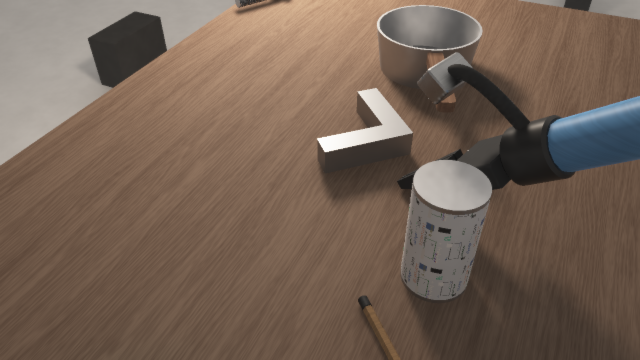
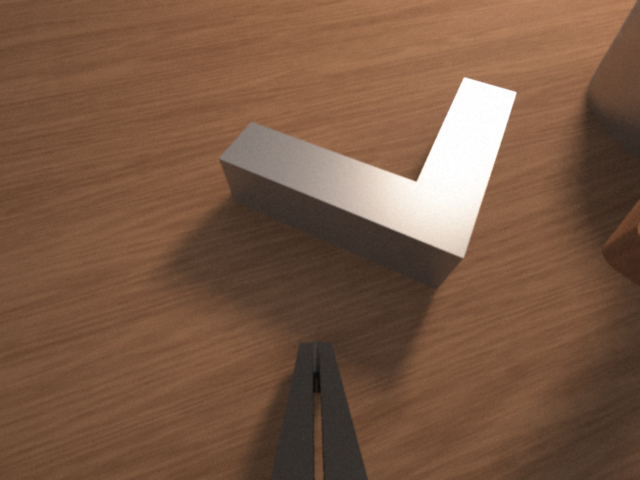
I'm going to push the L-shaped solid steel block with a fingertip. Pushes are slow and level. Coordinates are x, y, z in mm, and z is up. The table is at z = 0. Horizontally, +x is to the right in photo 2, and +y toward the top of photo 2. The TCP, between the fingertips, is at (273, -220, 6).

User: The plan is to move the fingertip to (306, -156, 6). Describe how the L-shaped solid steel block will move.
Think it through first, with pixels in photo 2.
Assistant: The push goes from (315, 350) to (379, 221).
In photo 2, it goes mostly up.
The center of mass is at (393, 182). Projected to the push's height, it's at (389, 195).
The push's line passes through the center of mass.
Pushing up, through the center of mass, slides it with almost no turn.
Answer: It slides along with almost no turn.
